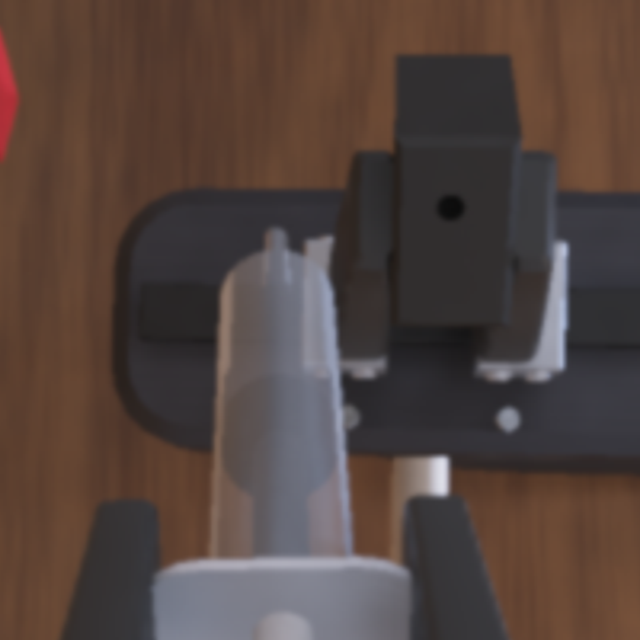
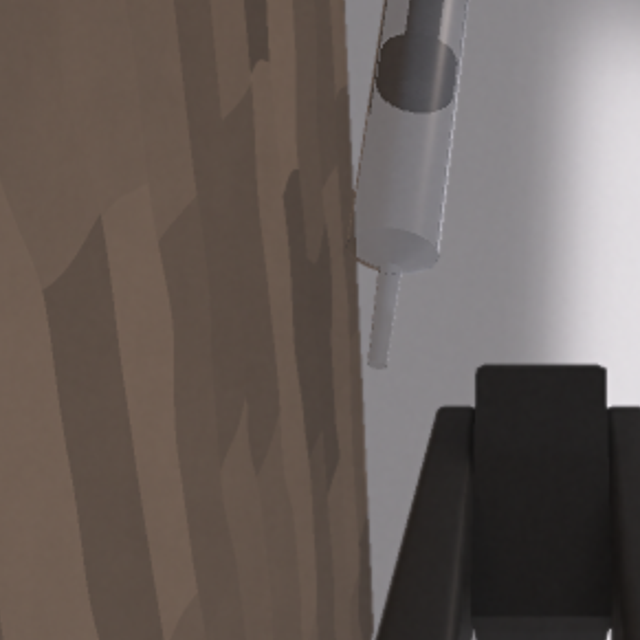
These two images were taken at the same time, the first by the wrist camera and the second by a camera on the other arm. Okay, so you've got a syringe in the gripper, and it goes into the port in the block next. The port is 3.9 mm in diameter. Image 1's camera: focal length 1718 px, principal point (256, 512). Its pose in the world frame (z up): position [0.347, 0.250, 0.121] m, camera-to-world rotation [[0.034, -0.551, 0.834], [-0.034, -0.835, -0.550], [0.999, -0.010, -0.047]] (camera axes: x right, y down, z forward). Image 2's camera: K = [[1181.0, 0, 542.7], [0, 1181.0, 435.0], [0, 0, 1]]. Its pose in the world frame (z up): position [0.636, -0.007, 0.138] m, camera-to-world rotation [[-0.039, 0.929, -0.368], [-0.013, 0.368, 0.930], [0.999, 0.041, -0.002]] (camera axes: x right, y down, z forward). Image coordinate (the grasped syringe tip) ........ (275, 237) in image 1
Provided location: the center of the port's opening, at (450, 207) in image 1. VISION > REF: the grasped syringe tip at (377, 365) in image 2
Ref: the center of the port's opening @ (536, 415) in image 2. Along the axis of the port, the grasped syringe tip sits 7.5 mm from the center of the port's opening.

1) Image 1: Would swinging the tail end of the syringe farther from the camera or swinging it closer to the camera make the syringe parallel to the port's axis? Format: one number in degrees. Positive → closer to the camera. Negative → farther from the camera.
0
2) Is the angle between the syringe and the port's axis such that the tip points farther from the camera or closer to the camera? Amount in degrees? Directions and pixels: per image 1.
0°
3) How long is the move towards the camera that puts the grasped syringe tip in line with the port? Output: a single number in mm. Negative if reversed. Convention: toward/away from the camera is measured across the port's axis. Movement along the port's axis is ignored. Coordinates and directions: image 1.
2
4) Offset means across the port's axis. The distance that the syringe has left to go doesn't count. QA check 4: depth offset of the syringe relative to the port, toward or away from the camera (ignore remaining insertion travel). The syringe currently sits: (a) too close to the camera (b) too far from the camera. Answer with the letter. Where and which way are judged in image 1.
b
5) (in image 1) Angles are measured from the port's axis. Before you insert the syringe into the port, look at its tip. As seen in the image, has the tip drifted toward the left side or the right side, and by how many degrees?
The left side, 4 degrees
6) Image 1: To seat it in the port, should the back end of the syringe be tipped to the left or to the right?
left
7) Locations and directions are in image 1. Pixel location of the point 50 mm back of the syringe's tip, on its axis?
(279, 423)
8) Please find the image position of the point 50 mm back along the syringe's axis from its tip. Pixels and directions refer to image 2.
(414, 90)
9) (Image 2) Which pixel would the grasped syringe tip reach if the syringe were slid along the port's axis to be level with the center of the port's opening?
(374, 411)
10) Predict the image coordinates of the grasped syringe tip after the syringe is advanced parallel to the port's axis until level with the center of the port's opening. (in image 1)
(279, 215)
